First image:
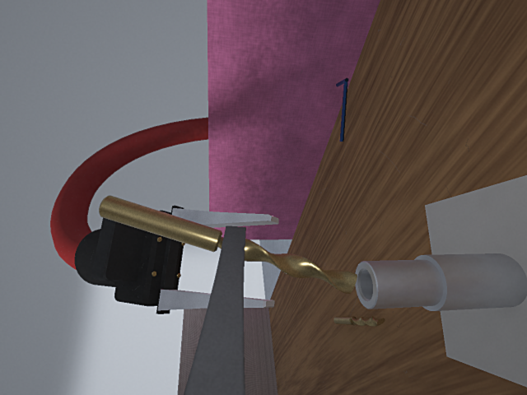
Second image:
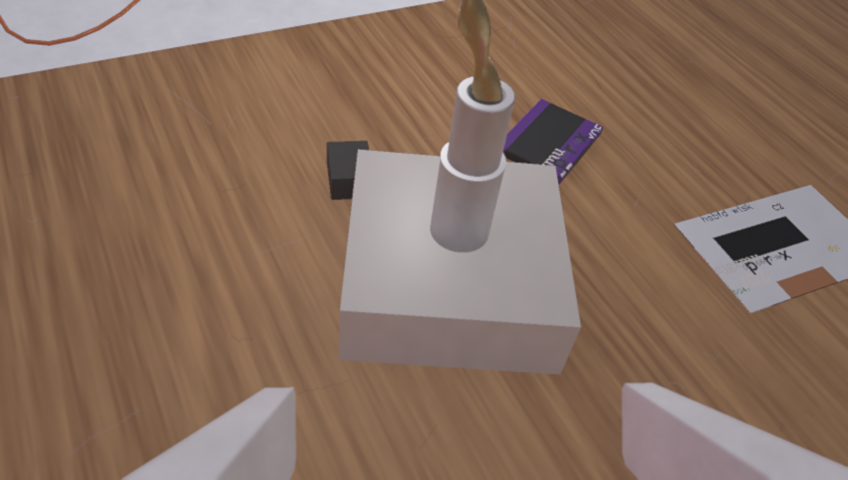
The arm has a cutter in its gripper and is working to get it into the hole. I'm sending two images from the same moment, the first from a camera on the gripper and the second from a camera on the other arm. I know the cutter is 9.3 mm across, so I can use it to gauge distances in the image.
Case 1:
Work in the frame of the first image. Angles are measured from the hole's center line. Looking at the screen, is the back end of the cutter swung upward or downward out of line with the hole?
upward
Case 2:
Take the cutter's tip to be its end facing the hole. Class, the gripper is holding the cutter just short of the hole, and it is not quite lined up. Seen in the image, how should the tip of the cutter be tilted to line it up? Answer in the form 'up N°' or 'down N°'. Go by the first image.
up 18.2°
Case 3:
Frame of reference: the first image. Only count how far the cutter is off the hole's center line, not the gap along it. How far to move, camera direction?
5.7 mm toward the camera.
